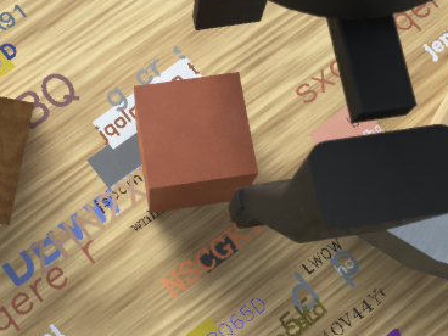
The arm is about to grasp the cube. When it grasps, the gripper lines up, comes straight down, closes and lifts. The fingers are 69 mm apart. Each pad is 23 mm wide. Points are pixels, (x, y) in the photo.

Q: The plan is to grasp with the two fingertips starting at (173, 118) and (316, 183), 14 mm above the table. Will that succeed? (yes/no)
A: no
